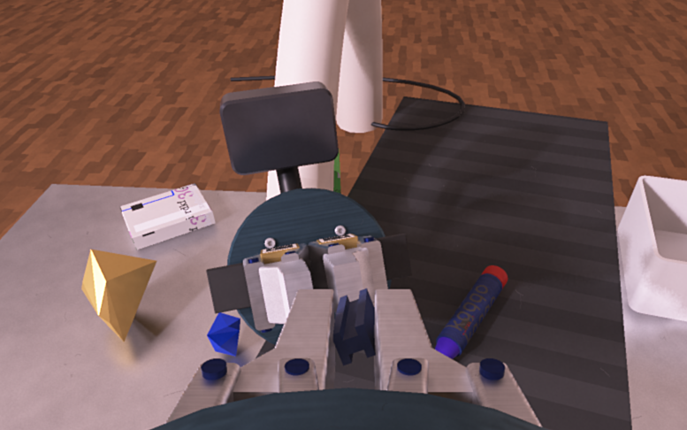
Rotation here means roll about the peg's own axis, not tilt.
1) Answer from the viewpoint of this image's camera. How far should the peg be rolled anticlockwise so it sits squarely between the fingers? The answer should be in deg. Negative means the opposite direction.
-21

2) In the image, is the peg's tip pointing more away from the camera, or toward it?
away
